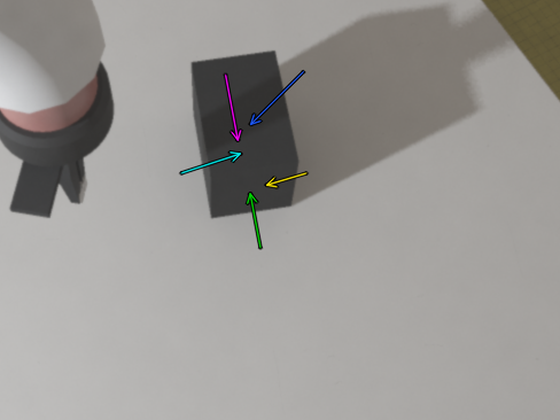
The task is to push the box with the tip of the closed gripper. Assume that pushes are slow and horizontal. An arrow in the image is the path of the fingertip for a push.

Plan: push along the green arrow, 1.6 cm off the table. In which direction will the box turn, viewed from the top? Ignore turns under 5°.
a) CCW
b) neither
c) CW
b
